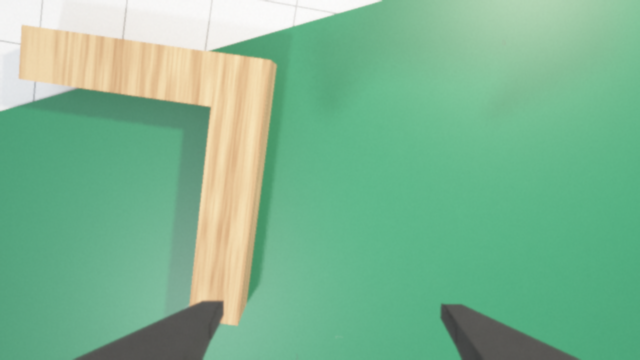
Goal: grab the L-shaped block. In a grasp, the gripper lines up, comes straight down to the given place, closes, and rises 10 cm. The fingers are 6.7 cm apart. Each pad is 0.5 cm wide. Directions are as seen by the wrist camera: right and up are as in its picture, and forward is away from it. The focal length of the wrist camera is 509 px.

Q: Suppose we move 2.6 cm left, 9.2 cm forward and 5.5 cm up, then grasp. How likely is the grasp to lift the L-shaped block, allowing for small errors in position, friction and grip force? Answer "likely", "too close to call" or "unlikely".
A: likely

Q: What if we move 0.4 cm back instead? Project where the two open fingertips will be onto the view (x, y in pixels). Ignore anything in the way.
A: [221, 310] and [443, 314]

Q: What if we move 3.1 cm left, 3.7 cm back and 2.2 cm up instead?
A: [66, 254] and [346, 258]
